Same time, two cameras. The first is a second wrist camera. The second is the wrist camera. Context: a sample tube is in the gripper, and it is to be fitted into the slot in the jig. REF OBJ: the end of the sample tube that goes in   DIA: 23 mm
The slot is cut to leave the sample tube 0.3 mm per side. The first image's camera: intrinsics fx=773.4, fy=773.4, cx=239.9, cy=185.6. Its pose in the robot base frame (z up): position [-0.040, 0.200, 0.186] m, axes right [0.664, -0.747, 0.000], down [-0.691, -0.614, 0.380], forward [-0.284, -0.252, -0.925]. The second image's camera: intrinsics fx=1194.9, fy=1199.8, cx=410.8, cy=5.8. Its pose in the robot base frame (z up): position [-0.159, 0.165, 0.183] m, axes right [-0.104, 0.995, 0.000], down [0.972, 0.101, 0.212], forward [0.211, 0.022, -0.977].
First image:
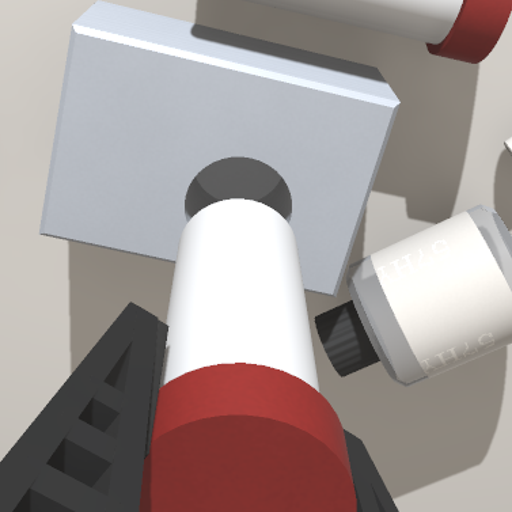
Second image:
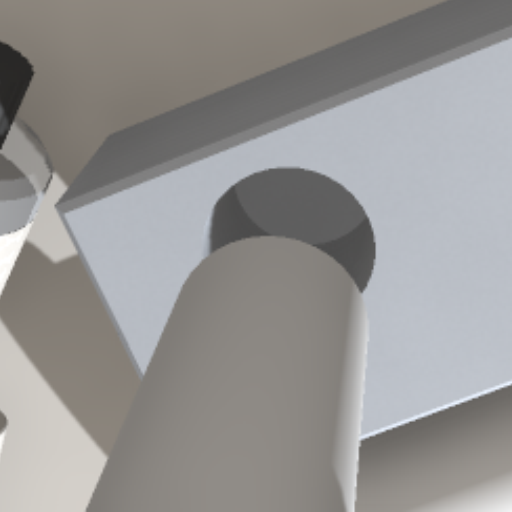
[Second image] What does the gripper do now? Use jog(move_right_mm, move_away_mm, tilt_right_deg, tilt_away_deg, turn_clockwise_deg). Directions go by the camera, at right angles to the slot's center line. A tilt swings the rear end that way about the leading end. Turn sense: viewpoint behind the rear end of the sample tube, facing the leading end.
jog(-0.1, 0.0, 0, 0, 0)
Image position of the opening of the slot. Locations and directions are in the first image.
(238, 207)
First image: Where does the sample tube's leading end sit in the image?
(237, 251)
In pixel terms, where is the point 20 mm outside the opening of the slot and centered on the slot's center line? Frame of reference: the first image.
(238, 249)
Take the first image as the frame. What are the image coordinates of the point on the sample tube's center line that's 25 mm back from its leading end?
(237, 322)
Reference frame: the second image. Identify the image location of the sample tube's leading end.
(271, 323)
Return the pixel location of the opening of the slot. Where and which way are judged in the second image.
(288, 249)
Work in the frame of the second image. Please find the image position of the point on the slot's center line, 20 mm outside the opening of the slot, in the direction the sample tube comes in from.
(272, 318)
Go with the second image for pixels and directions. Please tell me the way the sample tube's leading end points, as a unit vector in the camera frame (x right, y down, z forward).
[0.00, -0.21, 0.98]
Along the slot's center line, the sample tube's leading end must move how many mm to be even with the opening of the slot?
21.1 mm
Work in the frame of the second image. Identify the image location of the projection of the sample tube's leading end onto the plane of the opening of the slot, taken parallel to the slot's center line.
(289, 250)
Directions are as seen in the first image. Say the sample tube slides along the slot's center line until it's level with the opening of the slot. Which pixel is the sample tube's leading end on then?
(238, 207)
